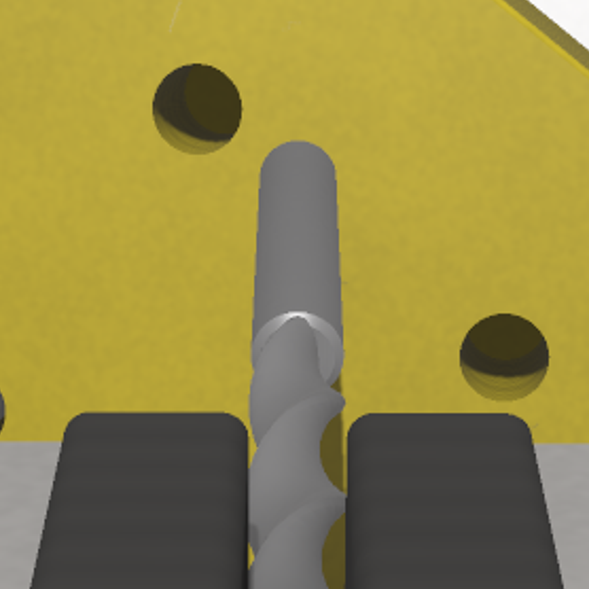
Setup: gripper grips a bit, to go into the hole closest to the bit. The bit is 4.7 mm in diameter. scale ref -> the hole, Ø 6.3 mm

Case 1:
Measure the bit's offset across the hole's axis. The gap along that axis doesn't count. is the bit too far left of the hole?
no
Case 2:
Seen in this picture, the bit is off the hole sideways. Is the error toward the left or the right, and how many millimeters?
Toward the right, 8.8 mm
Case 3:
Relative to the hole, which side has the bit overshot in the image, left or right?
Right
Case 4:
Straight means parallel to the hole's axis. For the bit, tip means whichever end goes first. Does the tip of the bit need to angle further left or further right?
Further right
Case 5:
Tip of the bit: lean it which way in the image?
Right
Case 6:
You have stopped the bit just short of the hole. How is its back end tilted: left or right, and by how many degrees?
Right, 5°
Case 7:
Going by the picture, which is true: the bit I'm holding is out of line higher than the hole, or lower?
lower
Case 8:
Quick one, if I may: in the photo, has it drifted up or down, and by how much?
Down, 2.4 mm
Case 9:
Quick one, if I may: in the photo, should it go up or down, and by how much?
Up, 2.4 mm
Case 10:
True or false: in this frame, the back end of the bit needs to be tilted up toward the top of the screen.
True
